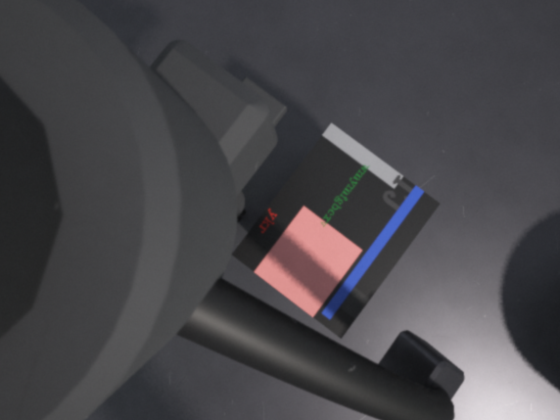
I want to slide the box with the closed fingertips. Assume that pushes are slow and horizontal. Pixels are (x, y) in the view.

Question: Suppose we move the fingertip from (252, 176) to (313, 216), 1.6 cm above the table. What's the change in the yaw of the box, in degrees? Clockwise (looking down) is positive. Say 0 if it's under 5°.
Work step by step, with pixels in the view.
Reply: In the view, it goes mostly right.
The center of mass is at (328, 226).
The push's line passes through the center of mass.
Pushing right, through the center of mass, slides it with almost no turn.
Answer: 0
